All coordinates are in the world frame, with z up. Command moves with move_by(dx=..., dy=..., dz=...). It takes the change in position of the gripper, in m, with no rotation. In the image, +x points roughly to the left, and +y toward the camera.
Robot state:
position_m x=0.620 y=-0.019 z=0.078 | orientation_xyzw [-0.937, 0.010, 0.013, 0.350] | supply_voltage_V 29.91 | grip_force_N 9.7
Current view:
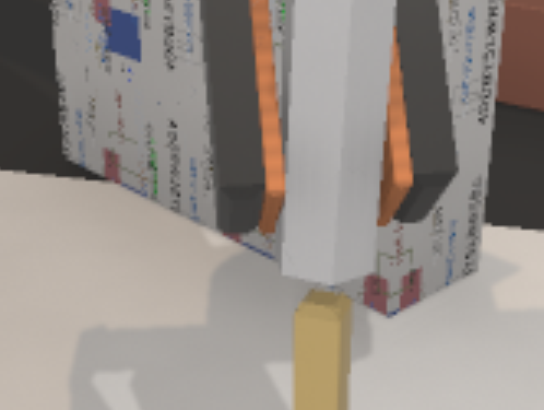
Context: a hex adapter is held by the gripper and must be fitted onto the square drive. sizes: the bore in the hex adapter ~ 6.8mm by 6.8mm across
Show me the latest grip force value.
9.7 N
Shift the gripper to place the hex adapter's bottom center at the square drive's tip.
move_by(dx=0.000, dy=-0.001, dz=-0.006)
